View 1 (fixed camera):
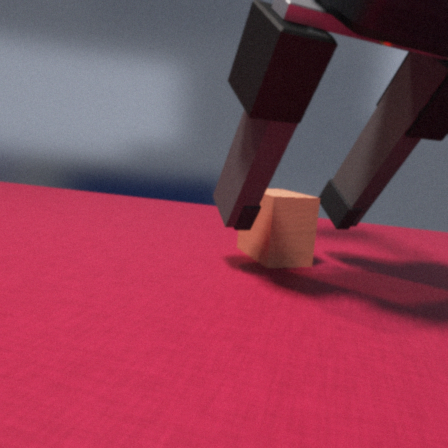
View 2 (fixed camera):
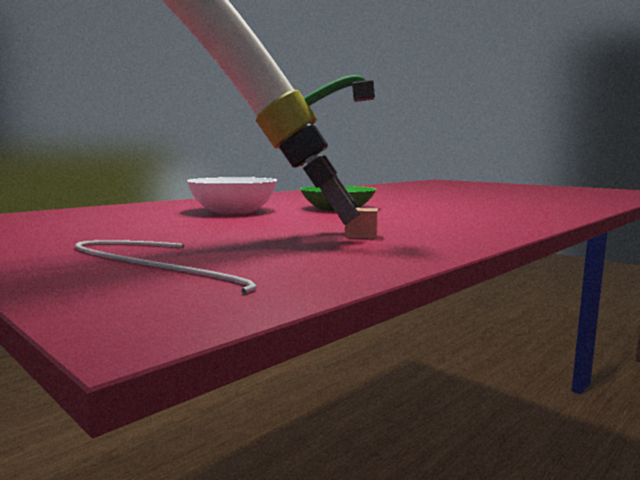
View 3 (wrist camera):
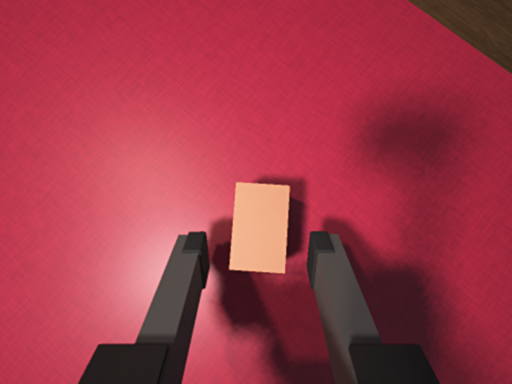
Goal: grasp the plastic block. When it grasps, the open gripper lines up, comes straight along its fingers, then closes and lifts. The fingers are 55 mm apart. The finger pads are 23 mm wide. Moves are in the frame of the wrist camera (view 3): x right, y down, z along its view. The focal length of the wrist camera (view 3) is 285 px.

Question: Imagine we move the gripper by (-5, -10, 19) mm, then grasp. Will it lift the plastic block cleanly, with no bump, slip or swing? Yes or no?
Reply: Yes

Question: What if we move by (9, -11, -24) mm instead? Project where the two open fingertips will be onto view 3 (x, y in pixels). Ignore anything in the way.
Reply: (219, 238) and (337, 238)
